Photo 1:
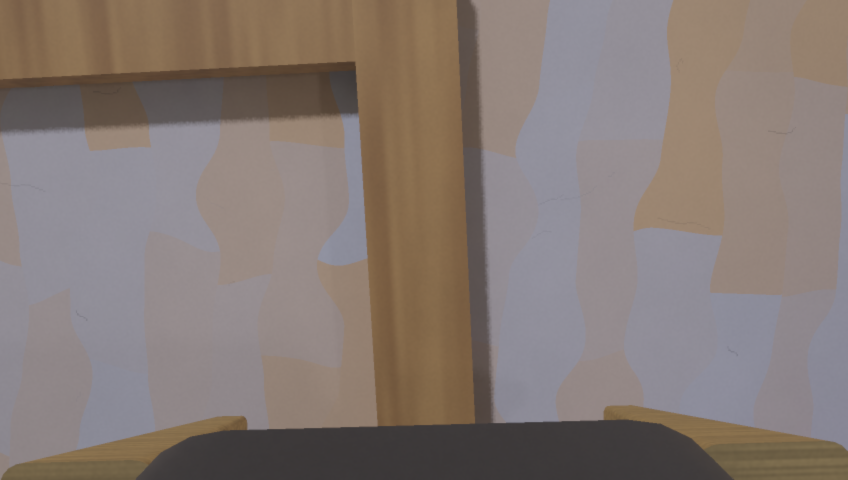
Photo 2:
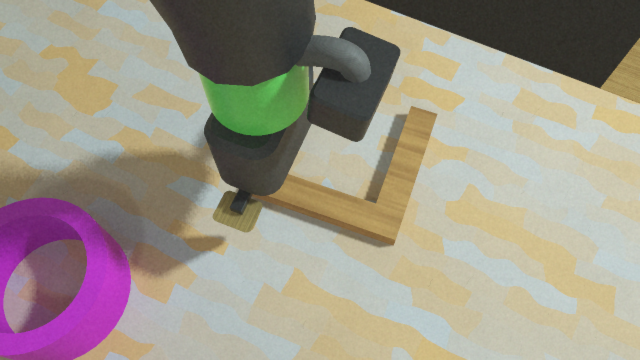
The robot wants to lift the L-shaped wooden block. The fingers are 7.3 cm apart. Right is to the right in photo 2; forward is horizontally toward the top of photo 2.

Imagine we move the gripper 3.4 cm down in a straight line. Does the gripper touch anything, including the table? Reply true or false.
true
